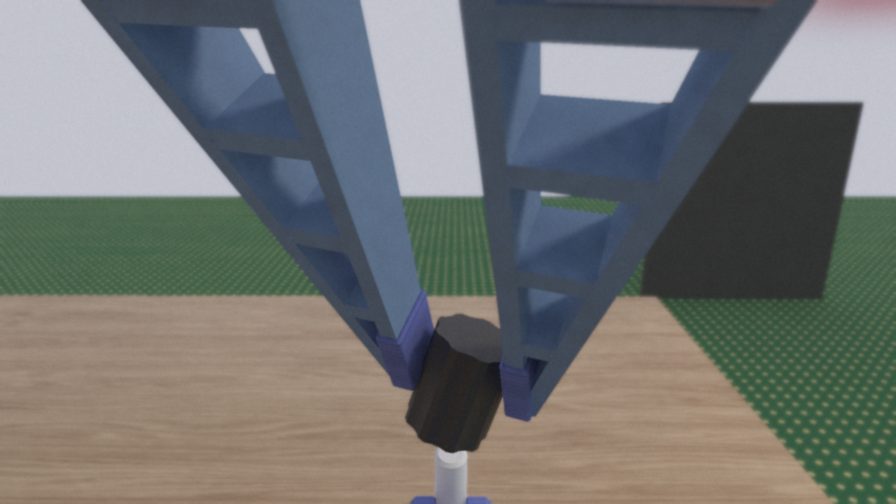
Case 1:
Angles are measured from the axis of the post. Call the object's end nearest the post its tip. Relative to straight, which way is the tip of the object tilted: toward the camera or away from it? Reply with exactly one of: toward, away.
toward

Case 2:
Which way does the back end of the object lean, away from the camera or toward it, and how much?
Away from the camera, 6 degrees.

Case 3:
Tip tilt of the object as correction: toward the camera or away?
As correction, the tip should be tilted 6° away from the camera.

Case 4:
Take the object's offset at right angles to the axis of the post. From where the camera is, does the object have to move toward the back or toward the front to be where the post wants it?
back

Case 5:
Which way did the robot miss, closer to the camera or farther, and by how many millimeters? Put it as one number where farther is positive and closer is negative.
-4 mm

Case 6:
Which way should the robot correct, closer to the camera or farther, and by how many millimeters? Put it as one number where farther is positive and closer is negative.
+4 mm

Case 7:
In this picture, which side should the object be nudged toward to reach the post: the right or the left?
It should be nudged toward the right.

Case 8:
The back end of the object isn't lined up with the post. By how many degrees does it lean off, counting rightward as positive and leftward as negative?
+18°

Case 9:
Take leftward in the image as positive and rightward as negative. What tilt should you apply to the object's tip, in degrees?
-18°

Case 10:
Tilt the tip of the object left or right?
Right
